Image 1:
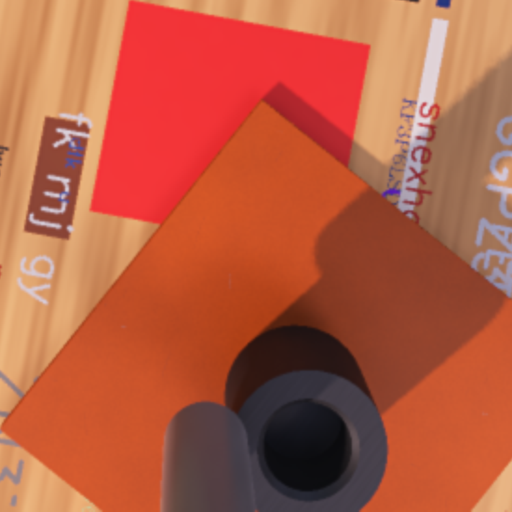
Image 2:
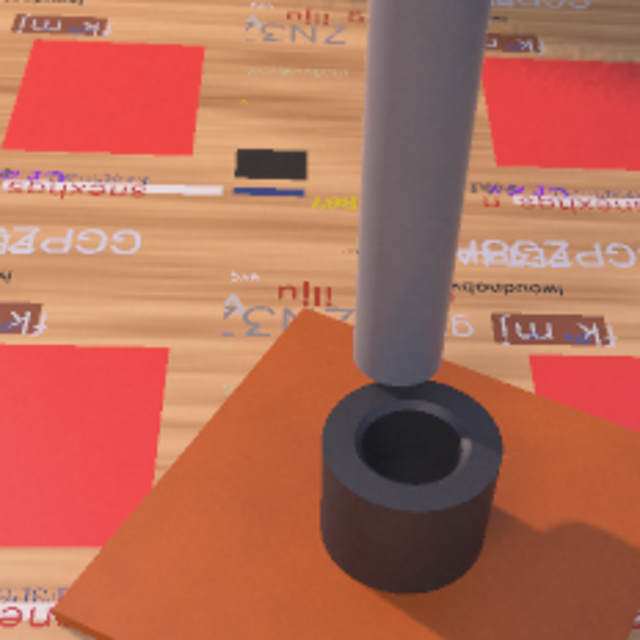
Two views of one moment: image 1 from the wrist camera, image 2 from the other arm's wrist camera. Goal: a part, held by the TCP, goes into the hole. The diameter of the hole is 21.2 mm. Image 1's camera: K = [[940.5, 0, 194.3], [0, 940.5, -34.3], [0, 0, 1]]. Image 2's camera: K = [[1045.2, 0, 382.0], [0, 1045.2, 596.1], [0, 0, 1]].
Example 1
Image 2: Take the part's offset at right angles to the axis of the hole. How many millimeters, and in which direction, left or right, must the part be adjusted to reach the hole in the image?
5.1 mm, right
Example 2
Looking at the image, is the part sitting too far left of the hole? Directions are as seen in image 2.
Yes
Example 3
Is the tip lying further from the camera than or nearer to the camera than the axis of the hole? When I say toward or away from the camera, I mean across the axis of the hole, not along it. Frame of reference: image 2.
further
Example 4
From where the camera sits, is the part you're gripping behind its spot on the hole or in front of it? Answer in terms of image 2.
Behind
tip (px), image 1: [205, 443]
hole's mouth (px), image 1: [308, 450]
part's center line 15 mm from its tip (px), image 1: [206, 478]
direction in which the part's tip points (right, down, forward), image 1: [-0.01, 0.00, 1.00]
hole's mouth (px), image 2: [412, 441]
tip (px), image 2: [397, 354]
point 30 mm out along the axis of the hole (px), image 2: [426, 327]
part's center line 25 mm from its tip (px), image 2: [406, 258]
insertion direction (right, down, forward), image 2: [-0.06, 0.57, 0.82]
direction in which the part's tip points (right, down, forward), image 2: [-0.06, 0.57, 0.82]
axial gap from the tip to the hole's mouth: 1.5 mm
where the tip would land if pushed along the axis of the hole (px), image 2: [397, 359]
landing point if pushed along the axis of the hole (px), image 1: [205, 440]
